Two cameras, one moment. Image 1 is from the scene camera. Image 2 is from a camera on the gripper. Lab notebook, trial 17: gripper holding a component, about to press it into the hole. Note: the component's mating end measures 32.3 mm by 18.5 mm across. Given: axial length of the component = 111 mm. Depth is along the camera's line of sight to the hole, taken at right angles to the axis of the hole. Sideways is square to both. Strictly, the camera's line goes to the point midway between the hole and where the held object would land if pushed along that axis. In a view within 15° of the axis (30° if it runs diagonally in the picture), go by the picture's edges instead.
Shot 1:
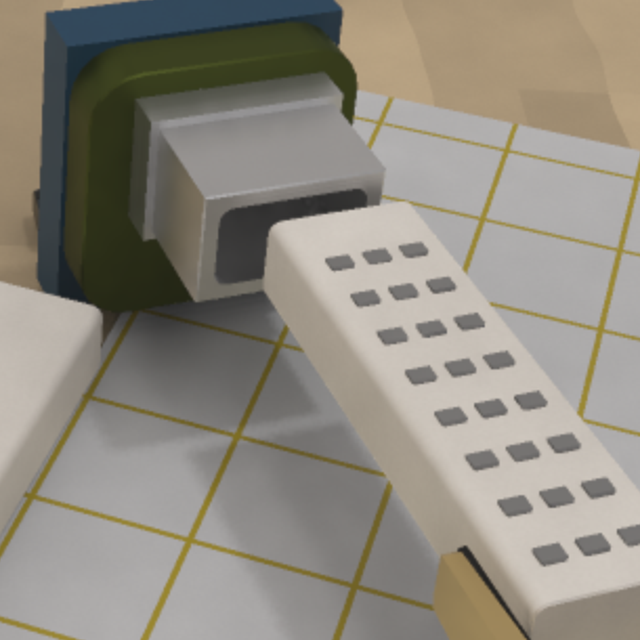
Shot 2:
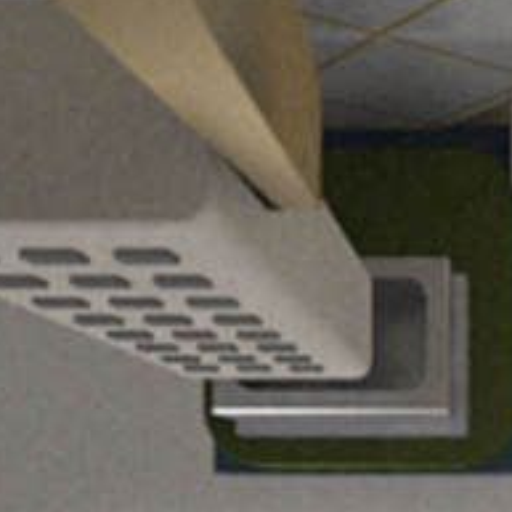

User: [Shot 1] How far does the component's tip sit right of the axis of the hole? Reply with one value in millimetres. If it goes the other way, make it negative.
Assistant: 6.5

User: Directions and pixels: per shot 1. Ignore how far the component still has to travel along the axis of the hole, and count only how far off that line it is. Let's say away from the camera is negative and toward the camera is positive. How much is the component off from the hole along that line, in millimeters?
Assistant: -5.8 mm

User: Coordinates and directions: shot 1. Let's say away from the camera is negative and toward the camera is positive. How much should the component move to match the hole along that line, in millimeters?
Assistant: +5.8 mm

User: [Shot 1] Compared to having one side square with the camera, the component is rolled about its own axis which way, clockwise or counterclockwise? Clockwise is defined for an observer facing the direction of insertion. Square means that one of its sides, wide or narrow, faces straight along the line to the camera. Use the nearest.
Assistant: Clockwise

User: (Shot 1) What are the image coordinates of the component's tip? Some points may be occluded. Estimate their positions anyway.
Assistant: (336, 246)

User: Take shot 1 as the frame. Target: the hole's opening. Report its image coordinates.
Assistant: (290, 236)

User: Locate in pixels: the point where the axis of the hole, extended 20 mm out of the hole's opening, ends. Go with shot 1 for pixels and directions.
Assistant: (330, 293)

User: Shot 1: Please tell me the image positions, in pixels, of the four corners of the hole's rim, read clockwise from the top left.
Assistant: (220, 210), (368, 186), (358, 262), (213, 287)

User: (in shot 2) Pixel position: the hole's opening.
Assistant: (330, 334)

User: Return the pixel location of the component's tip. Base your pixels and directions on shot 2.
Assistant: (275, 323)

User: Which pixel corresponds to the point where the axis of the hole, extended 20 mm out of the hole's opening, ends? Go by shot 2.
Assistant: (311, 315)

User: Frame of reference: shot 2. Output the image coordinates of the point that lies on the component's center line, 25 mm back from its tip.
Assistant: (242, 297)

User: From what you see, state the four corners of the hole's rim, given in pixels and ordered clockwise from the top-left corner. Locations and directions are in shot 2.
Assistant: (233, 277), (426, 277), (426, 390), (233, 390)

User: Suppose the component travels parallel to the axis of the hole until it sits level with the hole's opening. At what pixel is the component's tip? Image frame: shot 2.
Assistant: (279, 326)

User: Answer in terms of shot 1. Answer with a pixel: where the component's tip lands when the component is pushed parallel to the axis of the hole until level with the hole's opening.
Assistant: (328, 235)

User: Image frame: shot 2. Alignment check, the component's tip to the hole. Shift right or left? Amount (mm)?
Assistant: Right, 8.6 mm
